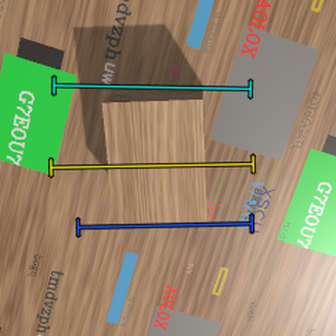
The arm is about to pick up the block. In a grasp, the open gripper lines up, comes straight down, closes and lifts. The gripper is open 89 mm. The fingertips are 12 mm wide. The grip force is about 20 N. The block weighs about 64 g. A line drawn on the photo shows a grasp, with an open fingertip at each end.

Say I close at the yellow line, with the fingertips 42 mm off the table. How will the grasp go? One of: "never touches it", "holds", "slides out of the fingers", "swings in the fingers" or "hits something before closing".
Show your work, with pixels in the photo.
Open fingertips: (51, 167) and (253, 164)
Way in: clear.
The fingers overlap it by 3 mm from their tips.
Width at the pads: 41 mm
Once gripped, the pads press on it head-on.
Weight: about 64 g
Center of mass: (160, 152), 1 mm horizontally from the middle of where it's gripped
The pads can hold that.
Answer: holds
